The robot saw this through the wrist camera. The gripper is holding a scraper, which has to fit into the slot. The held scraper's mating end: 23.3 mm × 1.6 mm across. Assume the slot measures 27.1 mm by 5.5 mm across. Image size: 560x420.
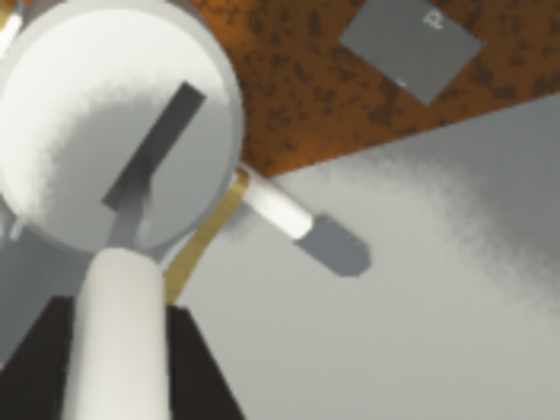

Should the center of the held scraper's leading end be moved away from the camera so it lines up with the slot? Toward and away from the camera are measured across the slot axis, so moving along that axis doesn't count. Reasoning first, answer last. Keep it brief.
Tip at x=124, y=199, slot at x=152, y=151
Gap along the axis ≈ 1.6 mm
Pushed straight in, it lands at x=123, y=196
Its miss has a component of 38.9 px away from the camera
Scale that way ≈ 5.2 px/mm
Offset = 38.9 / 5.2 = 7.5 mm
Answer: no
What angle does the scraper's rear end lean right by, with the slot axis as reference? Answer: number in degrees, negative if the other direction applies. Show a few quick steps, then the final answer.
Tip at x=124, y=199
50 mm back along its center line: x=118, y=313
If it were straight, that would be at x=137, y=318
The difference has a component of 17.5 px left
At about 6.66 px/mm, that's 17.5 / 6.66 = 2.6 mm
Its rear end leans asin(2.6 / 50) = 3° that way, so its tip points right
Answer: -3
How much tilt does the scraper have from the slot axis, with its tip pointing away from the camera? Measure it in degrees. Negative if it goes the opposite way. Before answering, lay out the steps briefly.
Tip at x=124, y=199
50 mm back along its center line: x=118, y=313
If it were straight, that would be at x=137, y=318
The difference has a component of 7.4 px toward the camera
At about 6.05 px/mm, that's 7.4 / 6.05 = 1.2 mm
Its rear end leans asin(1.2 / 50) = 1° that way, so its tip points away from the camera
Answer: 1
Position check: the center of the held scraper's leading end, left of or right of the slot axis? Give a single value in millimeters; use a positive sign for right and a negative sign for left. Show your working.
Tip at x=124, y=199, slot at x=152, y=151
Gap along the axis ≈ 1.6 mm
Pushed straight in, it lands at x=123, y=196
Its miss has a component of 34.9 px left
Scale that way ≈ 5.19 px/mm
Offset = 34.9 / 5.19 = 6.7 mm
Answer: -6.7
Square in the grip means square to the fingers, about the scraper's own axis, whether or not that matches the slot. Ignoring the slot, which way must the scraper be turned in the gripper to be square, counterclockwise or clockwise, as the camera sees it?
It must be turned counterclockwise in the gripper.
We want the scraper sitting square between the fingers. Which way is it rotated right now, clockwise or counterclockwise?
Right now it's rotated clockwise, by 16°.
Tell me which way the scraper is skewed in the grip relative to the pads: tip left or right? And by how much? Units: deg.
0°
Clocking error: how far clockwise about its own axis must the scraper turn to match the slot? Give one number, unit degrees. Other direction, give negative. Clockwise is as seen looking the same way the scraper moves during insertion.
14
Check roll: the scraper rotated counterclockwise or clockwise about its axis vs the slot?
counterclockwise
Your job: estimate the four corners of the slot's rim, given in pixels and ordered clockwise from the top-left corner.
x=184, y=79, x=207, y=96, x=123, y=217, x=100, y=202
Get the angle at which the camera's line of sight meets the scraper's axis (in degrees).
19
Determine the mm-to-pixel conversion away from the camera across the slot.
5.4
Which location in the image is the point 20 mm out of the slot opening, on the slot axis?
x=159, y=188
